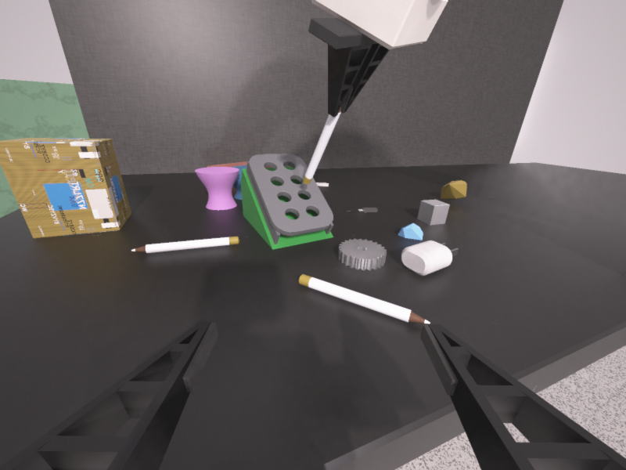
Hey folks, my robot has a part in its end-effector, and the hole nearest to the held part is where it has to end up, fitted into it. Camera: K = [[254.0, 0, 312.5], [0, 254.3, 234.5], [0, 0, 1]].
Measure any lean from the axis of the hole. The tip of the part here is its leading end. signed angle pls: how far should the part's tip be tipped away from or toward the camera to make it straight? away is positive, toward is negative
-2°
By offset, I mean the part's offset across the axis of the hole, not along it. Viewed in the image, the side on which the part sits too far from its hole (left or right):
Left
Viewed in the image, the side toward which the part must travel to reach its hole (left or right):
Right
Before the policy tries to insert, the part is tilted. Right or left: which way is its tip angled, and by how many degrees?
Left, 2 degrees
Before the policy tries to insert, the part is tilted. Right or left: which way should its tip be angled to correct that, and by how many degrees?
Right, 2 degrees
